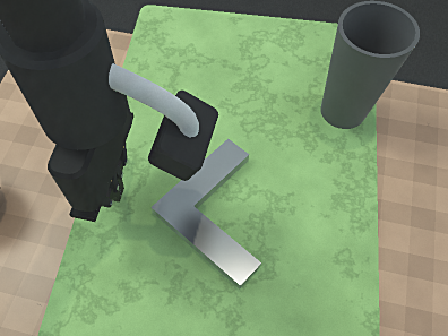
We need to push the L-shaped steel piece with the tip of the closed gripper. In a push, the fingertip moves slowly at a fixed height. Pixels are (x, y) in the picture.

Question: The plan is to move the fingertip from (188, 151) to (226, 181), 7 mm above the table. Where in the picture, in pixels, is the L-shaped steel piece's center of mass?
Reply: (207, 209)

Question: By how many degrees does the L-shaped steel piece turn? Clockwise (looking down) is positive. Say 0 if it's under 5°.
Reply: 23
